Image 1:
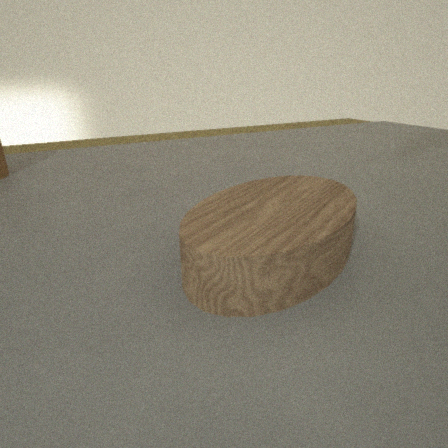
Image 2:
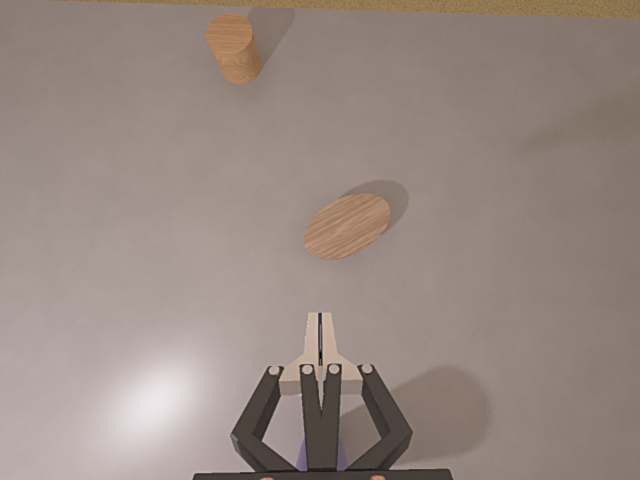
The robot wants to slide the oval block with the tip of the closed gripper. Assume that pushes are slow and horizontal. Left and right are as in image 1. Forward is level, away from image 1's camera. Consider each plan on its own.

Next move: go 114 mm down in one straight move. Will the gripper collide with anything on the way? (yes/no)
no

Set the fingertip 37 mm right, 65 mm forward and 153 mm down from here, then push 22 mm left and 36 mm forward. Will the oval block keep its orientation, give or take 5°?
No

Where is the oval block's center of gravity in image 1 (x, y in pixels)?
(274, 229)

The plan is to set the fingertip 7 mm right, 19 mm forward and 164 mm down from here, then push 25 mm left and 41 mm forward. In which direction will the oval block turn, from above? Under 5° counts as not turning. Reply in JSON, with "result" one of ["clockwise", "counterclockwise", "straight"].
{"result": "clockwise"}

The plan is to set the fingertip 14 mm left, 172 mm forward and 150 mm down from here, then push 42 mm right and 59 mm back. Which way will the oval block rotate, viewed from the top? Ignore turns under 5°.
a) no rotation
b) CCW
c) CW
c

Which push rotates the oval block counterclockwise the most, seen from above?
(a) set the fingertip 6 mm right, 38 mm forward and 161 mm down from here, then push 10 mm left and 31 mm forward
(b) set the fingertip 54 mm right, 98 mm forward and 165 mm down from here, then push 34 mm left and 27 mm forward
(b)

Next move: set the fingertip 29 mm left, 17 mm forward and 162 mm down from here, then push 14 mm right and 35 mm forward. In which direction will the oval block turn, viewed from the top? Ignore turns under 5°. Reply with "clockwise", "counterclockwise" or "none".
none

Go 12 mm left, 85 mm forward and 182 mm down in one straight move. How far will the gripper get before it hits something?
About 157 mm
